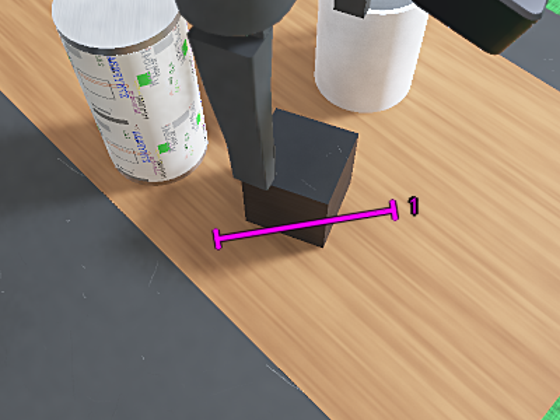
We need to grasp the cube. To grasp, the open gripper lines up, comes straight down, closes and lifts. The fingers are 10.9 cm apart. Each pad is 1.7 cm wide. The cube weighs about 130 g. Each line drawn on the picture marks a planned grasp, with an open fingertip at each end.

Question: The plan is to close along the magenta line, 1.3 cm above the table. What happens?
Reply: It slips out as the fingers close.
